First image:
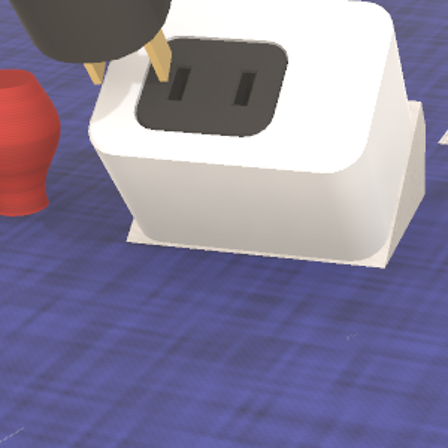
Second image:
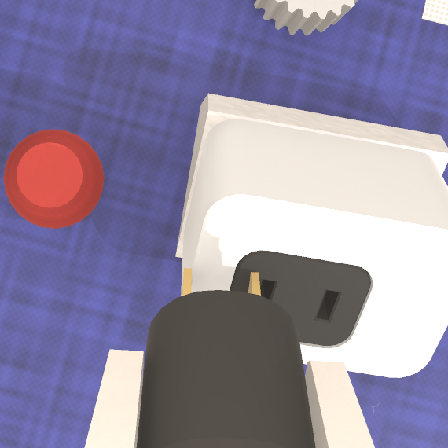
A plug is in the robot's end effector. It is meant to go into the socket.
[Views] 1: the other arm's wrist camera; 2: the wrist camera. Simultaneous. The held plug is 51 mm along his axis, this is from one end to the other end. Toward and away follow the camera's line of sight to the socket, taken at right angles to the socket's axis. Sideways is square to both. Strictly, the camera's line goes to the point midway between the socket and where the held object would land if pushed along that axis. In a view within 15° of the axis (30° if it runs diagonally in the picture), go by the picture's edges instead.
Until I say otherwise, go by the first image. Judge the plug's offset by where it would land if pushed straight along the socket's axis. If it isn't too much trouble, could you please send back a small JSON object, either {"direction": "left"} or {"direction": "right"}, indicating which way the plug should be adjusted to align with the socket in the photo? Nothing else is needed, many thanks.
{"direction": "right"}

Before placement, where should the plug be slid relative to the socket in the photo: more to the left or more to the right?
It should be slid more to the right.

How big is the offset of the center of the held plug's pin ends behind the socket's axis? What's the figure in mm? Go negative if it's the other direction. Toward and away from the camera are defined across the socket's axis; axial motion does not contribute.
10

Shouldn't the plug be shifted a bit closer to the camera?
Yes

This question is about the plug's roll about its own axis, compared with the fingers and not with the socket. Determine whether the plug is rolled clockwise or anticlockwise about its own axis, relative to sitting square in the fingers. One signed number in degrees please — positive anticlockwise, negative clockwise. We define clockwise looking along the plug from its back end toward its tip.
0.0

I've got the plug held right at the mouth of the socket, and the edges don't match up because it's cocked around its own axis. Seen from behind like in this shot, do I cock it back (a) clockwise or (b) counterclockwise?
a

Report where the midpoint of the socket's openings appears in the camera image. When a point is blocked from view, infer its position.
[211, 85]

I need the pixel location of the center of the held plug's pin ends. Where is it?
[133, 70]

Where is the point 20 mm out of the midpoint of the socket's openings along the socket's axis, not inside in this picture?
[182, 12]

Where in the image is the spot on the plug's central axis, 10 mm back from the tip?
[117, 35]

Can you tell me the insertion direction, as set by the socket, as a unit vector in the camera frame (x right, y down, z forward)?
[0.16, 0.43, 0.89]

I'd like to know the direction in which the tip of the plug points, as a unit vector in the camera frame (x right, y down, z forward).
[0.16, 0.43, 0.89]

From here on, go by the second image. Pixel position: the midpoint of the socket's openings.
[296, 301]

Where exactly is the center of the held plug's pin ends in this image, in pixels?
[219, 282]

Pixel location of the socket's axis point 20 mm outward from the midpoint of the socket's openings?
[307, 375]

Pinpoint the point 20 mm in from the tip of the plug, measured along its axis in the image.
[221, 355]

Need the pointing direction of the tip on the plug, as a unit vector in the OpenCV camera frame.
[0.04, -0.54, 0.84]

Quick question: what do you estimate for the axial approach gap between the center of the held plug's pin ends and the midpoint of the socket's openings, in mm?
0

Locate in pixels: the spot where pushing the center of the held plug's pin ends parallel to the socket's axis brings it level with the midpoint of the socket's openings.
[219, 281]

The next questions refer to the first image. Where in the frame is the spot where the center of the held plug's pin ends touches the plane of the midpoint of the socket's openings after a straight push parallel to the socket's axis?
[134, 71]
